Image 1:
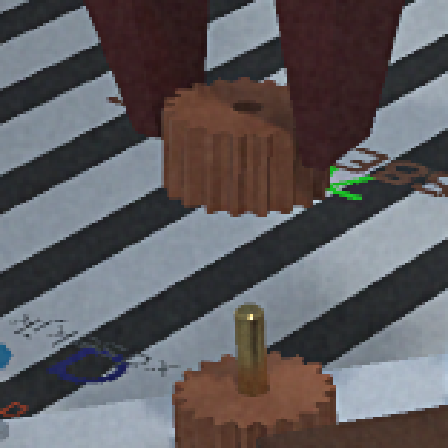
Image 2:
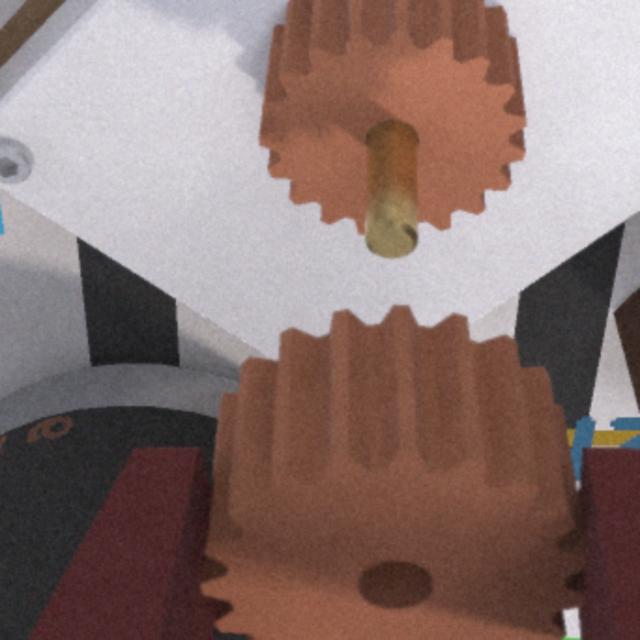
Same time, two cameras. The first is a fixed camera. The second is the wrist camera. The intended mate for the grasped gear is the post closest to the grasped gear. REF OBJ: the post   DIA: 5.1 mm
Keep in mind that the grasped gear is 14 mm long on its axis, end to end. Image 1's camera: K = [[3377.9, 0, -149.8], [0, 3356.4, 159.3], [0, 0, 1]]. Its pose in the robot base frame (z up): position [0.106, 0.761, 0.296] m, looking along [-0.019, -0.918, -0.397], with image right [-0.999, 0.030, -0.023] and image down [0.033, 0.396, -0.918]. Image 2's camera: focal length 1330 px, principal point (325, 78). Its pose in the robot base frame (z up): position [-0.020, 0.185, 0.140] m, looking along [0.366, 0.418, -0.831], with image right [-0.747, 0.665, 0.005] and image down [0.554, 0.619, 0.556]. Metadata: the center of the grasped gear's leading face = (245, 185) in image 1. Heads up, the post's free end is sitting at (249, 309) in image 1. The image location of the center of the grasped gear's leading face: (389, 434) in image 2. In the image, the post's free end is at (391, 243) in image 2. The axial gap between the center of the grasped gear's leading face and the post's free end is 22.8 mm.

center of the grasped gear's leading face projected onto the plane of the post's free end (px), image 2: (391, 236)
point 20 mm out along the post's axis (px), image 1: (243, 202)
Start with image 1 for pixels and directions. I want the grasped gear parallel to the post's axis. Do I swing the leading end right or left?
right
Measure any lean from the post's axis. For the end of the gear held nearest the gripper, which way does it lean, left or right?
right
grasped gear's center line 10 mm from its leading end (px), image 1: (246, 129)
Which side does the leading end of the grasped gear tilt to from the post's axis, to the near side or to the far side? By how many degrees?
2 degrees to the near side
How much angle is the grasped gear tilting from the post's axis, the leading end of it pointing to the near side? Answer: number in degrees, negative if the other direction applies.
2
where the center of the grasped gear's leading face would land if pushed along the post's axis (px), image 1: (252, 306)
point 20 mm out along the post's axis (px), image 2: (390, 414)
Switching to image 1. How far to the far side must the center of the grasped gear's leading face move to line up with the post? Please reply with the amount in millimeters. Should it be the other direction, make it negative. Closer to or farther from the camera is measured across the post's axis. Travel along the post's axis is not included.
-1
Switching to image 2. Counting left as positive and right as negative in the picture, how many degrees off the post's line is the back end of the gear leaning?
-2°
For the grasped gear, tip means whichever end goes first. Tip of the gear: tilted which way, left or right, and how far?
2° to the left
